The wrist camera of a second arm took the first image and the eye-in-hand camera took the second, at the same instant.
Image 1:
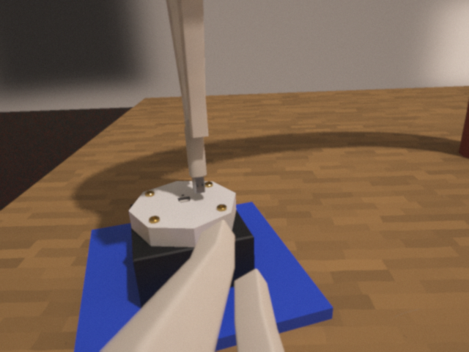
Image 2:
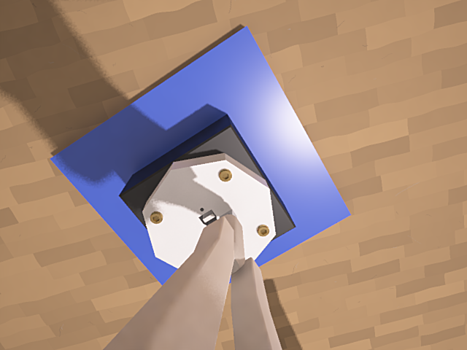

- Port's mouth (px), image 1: (184, 199)
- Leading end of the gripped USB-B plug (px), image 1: (199, 191)
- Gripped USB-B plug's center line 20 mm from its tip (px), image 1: (196, 163)
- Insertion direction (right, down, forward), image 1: [0.04, 0.92, 0.39]
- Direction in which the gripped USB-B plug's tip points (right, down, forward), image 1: [0.07, 0.96, 0.26]
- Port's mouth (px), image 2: (208, 218)
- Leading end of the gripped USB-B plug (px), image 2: (229, 218)
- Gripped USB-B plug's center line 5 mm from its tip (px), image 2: (229, 221)
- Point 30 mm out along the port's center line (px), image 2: (208, 249)
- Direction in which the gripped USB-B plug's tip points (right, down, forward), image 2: [0.00, -0.22, 0.98]
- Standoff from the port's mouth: 6 mm
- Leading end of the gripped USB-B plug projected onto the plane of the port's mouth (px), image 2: (228, 213)
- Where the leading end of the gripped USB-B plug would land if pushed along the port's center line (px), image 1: (200, 199)

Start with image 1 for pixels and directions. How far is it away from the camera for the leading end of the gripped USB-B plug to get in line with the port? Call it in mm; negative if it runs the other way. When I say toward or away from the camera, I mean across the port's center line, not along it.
2

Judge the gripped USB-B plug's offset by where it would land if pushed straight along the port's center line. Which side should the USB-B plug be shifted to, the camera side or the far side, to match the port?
The far side, 2 mm.

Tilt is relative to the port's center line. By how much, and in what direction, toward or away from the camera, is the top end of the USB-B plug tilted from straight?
8° away from the camera

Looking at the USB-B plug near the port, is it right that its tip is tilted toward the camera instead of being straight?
Yes

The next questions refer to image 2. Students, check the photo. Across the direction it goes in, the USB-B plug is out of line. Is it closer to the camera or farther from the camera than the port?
Closer

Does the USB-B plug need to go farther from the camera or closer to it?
Farther from the camera, by 2 mm.

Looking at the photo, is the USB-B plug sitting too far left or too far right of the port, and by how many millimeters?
Too far right, 11 mm
